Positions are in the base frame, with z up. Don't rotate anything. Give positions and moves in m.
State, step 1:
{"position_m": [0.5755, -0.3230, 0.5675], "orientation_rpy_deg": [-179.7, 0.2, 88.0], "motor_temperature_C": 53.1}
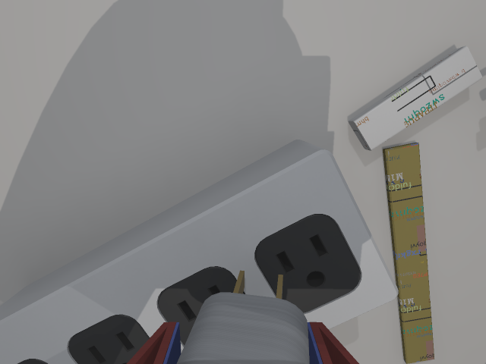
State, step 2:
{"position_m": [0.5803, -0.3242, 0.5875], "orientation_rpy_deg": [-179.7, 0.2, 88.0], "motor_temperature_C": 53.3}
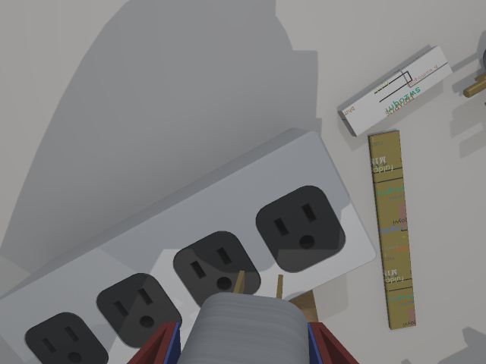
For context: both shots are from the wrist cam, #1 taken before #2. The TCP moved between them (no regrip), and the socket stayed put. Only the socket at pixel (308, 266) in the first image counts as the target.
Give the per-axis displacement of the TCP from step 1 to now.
[0.0048, -0.0012, 0.0200]
